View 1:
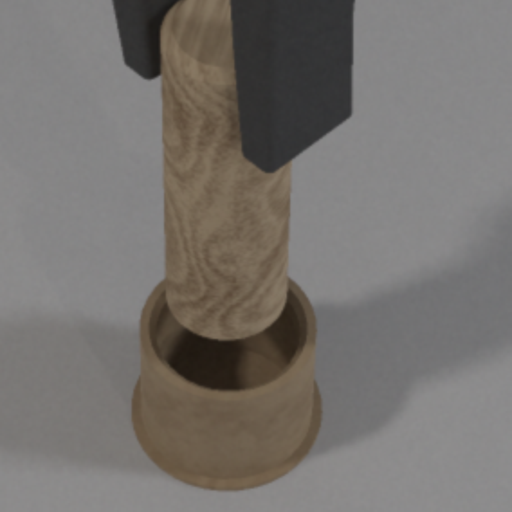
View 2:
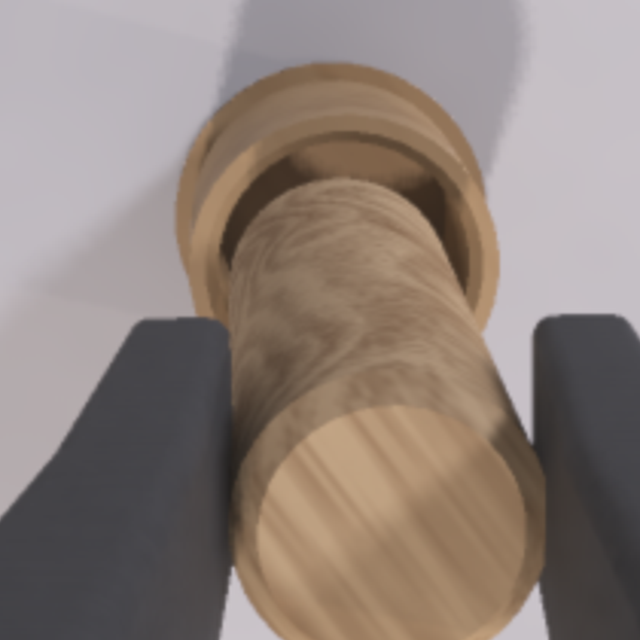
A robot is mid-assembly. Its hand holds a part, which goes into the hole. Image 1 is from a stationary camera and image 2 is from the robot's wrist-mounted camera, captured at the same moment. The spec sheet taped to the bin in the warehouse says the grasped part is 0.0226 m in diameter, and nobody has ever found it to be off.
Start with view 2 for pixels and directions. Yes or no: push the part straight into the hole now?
Yes. It's lined up and straight, so slide it straight in.
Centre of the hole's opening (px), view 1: x=228, y=327
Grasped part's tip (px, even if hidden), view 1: x=226, y=297
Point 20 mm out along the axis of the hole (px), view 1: x=229, y=261
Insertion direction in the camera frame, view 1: [-0.01, 0.65, 0.76]
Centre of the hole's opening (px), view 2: x=344, y=268
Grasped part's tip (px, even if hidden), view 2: x=338, y=281
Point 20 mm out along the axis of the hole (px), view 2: x=357, y=315
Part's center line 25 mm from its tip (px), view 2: x=352, y=346
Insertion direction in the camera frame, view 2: [-0.06, -0.19, 0.98]
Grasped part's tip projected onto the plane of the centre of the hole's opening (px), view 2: x=334, y=264
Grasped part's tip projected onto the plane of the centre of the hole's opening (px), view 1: x=225, y=322
